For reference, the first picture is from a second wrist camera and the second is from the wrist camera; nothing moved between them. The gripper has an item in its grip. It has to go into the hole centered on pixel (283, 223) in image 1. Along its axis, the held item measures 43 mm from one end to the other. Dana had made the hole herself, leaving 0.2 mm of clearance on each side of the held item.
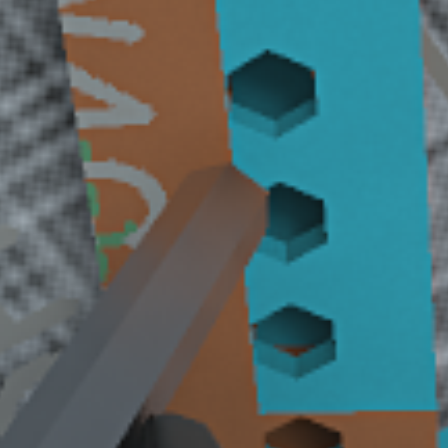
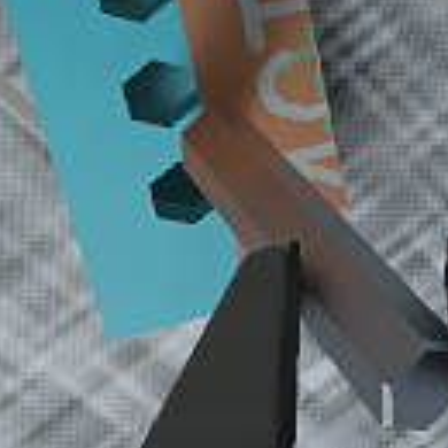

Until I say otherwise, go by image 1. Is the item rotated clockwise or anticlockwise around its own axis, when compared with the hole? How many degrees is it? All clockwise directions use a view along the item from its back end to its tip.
Clockwise, 8°
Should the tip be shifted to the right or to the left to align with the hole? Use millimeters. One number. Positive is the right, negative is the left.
4.8
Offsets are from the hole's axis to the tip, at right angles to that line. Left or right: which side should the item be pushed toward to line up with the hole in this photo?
right
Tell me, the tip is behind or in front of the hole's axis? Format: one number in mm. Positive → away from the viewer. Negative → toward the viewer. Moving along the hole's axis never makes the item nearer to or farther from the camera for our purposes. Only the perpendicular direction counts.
-4.5
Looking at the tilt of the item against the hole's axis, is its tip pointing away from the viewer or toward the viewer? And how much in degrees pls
Toward, 1°
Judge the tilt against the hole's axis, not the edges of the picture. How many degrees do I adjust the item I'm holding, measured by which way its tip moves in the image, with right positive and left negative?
-19°
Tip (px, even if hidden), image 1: [229, 199]
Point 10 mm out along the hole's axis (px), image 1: [286, 288]
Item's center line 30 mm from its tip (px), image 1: [86, 423]
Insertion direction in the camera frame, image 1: [0.13, -0.39, 0.91]
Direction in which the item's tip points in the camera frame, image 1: [0.44, -0.39, 0.81]
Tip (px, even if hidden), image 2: [212, 138]
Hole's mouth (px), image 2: [161, 94]
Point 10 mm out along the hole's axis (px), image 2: [163, 145]
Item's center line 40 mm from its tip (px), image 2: [407, 365]
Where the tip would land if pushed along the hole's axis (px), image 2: [210, 122]
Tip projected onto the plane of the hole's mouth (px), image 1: [229, 180]
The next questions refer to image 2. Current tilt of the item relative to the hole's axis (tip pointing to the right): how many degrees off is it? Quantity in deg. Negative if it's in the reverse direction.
-18
